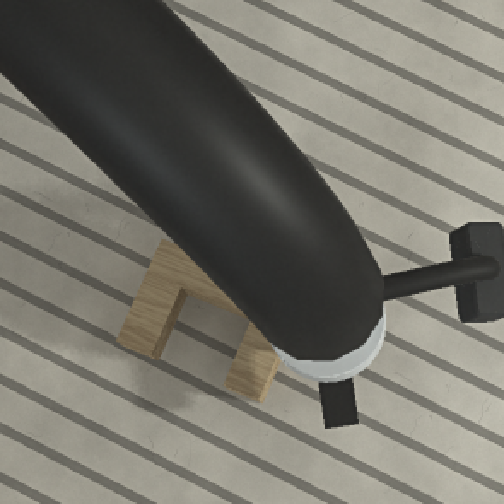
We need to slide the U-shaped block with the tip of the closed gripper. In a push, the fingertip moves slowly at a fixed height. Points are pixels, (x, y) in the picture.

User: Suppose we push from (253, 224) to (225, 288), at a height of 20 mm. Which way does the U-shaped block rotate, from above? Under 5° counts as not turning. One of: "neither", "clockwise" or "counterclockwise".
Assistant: neither

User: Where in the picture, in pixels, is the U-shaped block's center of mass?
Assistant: (216, 312)
